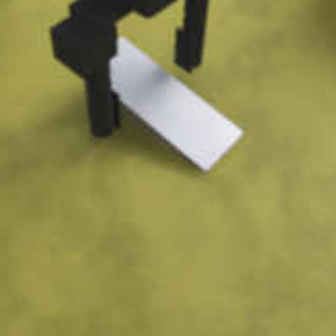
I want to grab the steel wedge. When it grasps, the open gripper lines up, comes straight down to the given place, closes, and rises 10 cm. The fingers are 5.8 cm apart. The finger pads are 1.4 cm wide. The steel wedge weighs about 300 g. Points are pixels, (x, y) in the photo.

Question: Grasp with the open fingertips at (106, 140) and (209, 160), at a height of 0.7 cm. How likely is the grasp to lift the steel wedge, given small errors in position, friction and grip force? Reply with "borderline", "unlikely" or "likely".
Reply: unlikely
